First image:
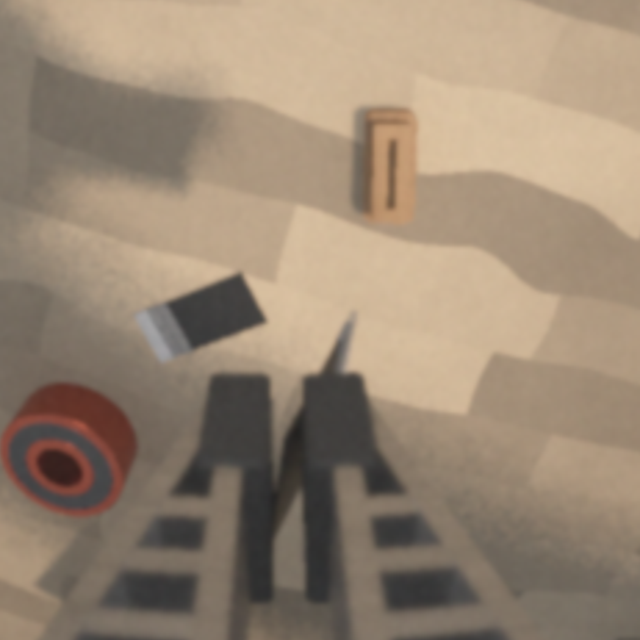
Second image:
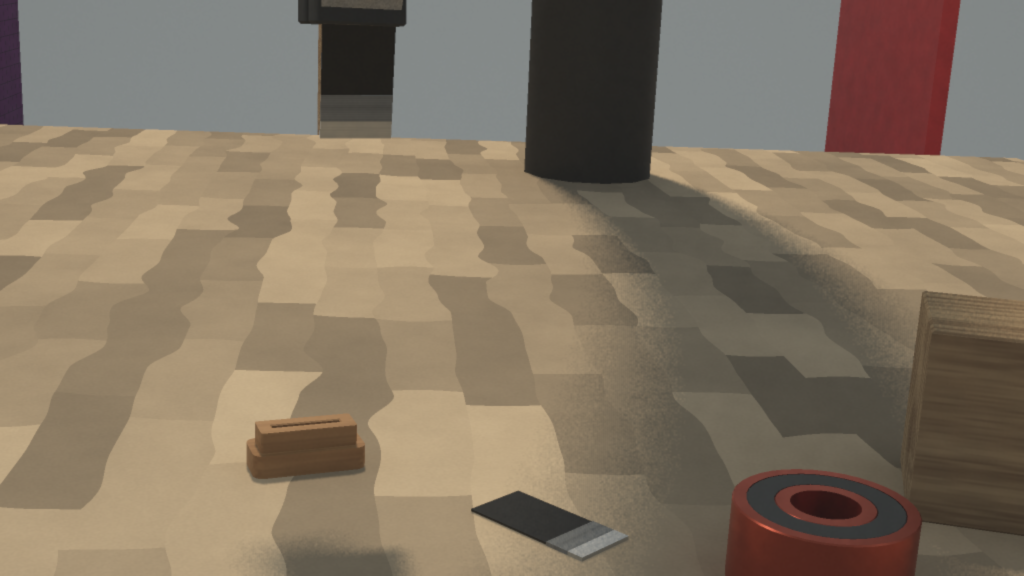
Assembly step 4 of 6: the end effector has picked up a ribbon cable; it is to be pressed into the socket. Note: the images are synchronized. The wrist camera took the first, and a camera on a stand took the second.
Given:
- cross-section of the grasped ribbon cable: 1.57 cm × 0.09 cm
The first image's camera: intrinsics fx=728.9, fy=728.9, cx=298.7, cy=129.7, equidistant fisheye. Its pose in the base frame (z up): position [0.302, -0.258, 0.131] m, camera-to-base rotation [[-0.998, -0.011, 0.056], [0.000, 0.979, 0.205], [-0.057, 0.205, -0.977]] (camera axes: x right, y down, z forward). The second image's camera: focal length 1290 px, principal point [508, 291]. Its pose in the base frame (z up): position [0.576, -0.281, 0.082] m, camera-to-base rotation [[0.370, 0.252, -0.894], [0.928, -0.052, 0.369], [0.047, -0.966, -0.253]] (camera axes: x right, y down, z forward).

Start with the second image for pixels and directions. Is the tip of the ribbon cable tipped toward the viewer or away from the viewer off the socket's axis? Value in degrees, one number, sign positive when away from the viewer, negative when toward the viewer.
13

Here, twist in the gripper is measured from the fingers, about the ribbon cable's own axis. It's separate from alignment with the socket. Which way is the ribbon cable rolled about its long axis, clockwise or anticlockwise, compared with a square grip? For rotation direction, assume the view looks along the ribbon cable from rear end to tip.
Clockwise

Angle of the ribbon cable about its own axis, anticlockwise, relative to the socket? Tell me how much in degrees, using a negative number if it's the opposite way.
-8

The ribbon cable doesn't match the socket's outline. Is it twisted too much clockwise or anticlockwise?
clockwise

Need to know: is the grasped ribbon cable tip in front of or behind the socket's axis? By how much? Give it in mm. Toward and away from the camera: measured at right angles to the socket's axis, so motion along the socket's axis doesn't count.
8 mm in front

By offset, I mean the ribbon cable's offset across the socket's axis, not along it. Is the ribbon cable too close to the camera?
Yes.

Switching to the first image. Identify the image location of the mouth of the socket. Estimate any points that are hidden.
[391, 174]

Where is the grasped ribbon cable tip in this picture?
[346, 359]

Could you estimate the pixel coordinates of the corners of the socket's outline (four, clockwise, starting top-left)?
[388, 139], [396, 139], [394, 209], [386, 209]

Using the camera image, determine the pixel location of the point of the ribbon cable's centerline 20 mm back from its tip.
[309, 433]

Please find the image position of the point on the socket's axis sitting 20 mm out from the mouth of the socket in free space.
[398, 200]

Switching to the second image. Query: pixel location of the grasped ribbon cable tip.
[355, 137]

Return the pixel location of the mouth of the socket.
[306, 423]

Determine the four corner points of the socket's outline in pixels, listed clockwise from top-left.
[271, 425], [338, 419], [340, 421], [272, 427]

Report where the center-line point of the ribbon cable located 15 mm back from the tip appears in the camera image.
[357, 72]

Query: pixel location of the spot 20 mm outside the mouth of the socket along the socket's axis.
[306, 343]

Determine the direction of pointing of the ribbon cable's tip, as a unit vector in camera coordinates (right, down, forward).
[-0.08, 0.89, 0.46]

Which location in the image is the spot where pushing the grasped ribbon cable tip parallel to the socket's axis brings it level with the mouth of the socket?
[350, 435]

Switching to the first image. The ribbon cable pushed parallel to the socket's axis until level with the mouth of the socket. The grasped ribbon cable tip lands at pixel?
[345, 208]
